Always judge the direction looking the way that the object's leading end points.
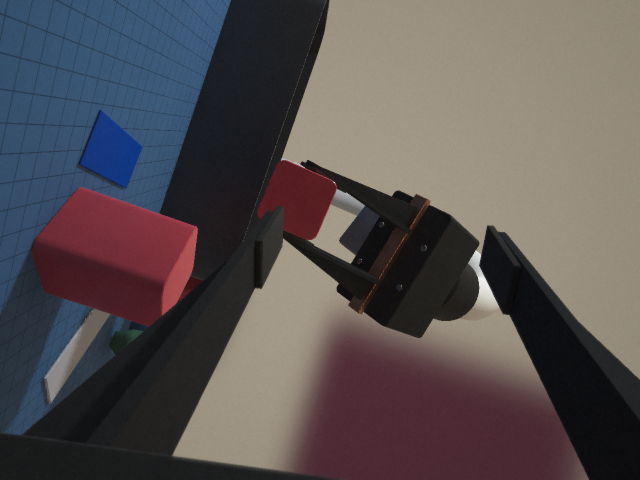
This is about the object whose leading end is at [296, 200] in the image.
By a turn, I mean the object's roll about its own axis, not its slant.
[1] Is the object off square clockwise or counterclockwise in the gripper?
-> Clockwise
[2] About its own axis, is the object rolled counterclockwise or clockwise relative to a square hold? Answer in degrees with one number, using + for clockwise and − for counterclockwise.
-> 7.6
